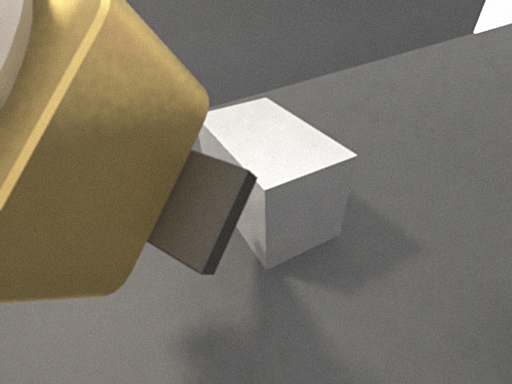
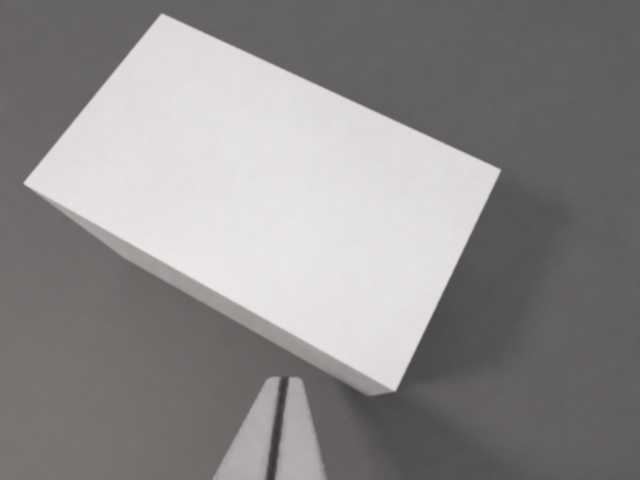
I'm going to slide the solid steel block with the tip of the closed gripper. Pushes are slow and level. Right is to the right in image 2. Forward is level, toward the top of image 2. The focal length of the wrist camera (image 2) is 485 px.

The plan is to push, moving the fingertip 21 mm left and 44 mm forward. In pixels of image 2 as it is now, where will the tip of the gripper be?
(215, 227)

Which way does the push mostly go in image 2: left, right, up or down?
up

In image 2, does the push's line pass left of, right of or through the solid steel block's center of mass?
Left of it

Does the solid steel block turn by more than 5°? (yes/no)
yes

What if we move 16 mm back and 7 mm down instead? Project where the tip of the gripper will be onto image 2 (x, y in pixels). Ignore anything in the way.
(285, 447)

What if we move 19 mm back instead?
(283, 462)

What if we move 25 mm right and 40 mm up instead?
(406, 373)

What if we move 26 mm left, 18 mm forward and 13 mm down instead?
(202, 323)
